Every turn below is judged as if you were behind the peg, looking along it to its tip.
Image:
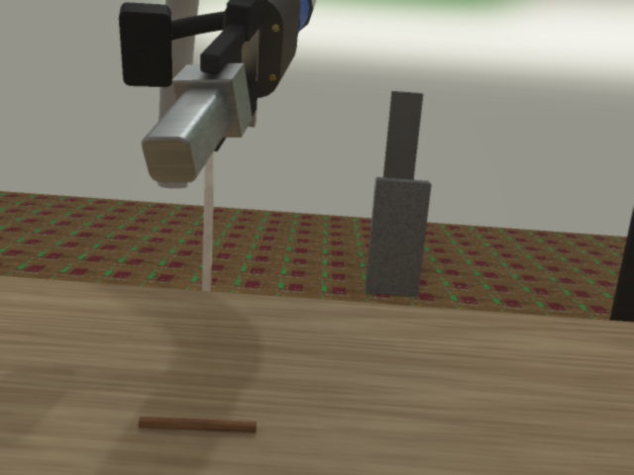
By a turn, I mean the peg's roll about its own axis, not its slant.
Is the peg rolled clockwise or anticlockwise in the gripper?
Clockwise
